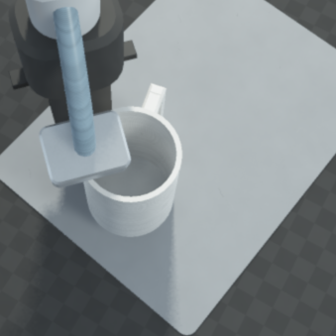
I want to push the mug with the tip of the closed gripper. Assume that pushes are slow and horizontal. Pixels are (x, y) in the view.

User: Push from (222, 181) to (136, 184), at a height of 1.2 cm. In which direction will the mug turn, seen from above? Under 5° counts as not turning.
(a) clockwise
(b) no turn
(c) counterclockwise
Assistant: b
